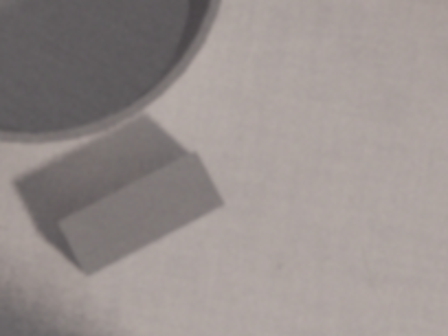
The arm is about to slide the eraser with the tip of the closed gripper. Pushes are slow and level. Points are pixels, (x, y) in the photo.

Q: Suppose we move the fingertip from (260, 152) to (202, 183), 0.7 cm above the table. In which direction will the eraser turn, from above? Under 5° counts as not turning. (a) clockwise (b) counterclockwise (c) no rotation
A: c
